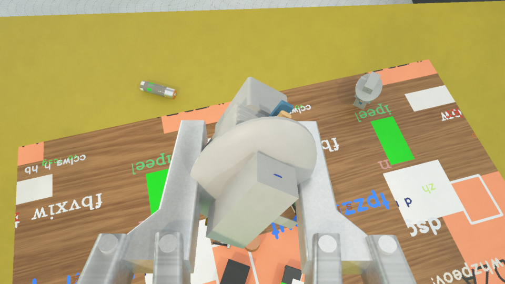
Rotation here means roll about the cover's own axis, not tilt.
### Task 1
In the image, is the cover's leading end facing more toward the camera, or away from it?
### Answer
away
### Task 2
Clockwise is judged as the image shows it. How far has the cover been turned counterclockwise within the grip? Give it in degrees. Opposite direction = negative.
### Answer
-30.5
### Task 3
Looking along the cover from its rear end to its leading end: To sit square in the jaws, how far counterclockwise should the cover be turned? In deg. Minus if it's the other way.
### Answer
30.5
